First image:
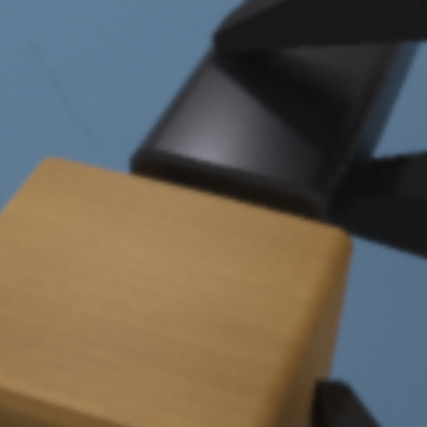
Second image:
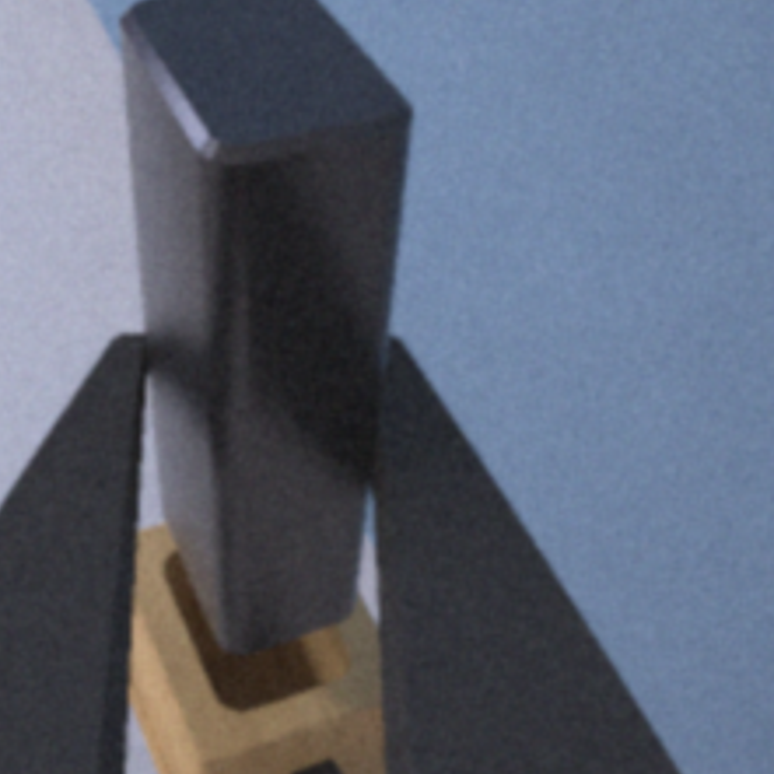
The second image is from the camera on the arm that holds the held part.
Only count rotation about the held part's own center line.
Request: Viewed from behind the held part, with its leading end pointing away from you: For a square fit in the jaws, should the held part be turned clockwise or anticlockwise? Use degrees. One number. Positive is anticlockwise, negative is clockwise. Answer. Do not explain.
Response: -22
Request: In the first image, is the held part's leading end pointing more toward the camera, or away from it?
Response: toward
